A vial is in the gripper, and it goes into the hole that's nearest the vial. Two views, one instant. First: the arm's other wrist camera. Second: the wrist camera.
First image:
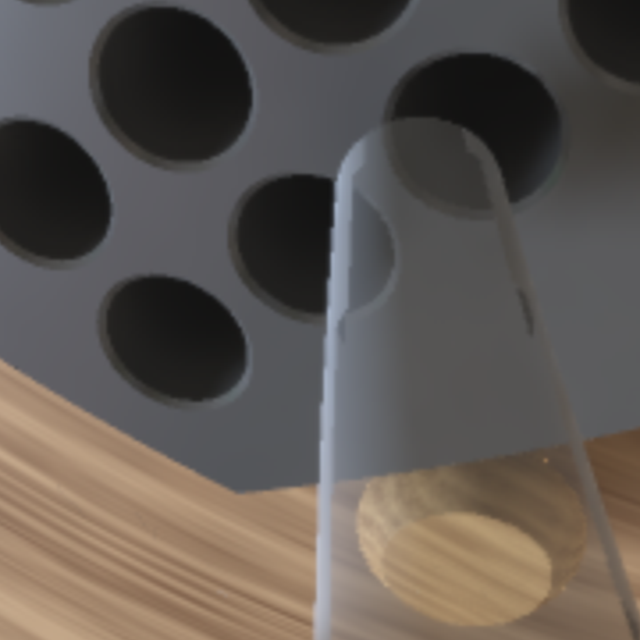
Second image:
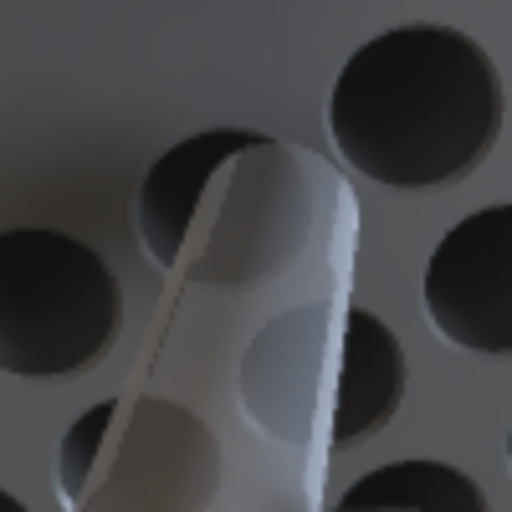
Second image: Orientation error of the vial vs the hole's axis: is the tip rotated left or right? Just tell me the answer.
Right
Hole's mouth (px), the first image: [475, 136]
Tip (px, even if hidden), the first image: [419, 191]
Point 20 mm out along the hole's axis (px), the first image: [458, 212]
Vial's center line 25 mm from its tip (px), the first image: [431, 297]
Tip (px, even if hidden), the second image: [278, 215]
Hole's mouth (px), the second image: [221, 212]
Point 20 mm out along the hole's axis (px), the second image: [231, 274]
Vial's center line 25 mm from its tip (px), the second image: [256, 301]
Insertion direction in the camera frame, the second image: [-0.01, -0.13, 0.99]
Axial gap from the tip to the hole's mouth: 8.0 mm
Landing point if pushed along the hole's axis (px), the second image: [272, 192]
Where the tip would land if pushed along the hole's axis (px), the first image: [428, 162]
